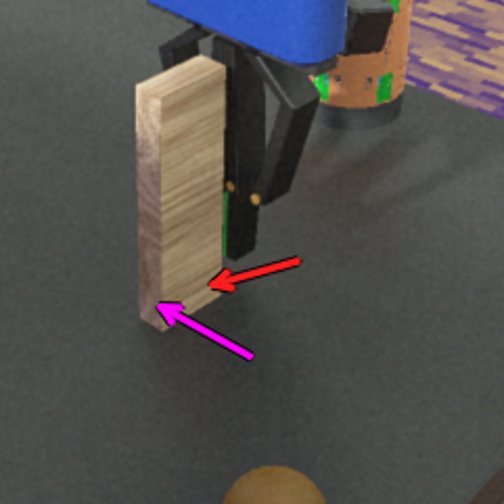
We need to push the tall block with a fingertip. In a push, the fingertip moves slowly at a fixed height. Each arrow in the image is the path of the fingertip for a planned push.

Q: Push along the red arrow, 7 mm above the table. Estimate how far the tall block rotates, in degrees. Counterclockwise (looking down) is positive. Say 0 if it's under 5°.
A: 0
